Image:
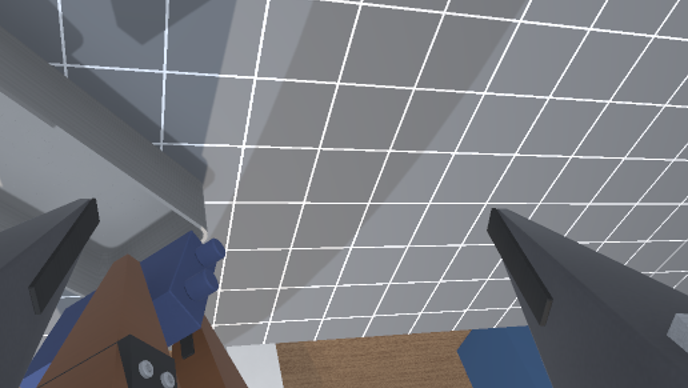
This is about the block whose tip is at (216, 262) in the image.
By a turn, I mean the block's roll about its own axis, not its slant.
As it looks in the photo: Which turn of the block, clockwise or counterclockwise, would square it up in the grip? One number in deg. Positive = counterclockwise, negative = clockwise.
+25
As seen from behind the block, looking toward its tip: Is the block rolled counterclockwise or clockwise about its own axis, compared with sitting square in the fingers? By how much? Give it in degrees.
25 degrees counterclockwise
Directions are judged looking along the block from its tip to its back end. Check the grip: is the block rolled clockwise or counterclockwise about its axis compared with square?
clockwise
